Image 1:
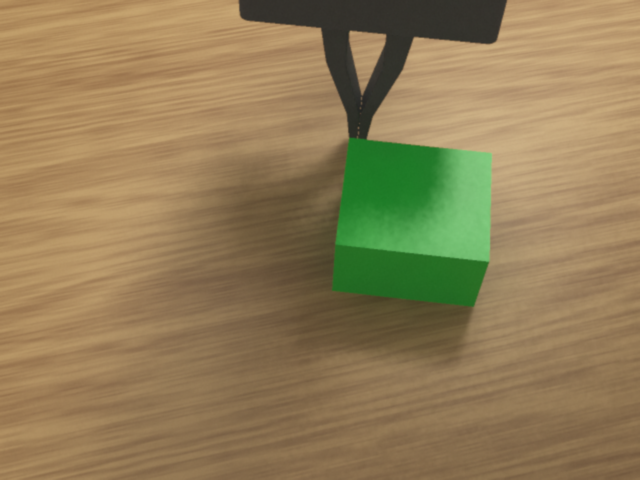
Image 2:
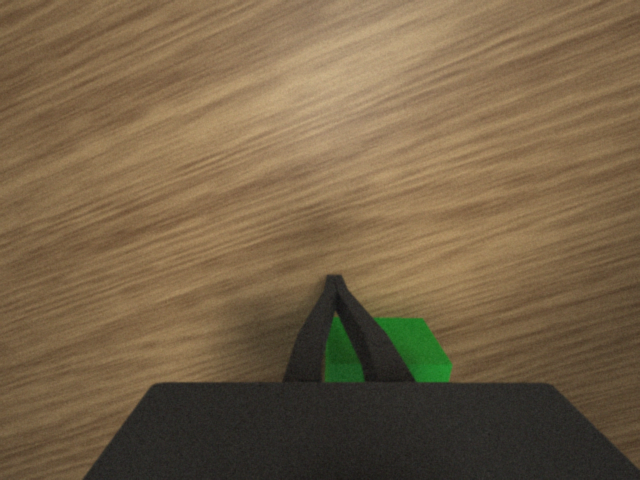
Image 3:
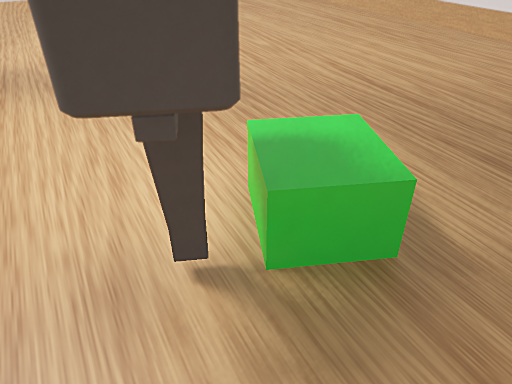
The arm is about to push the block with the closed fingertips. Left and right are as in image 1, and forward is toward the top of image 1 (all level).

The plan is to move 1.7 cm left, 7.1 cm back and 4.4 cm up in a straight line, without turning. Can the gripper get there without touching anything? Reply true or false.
false
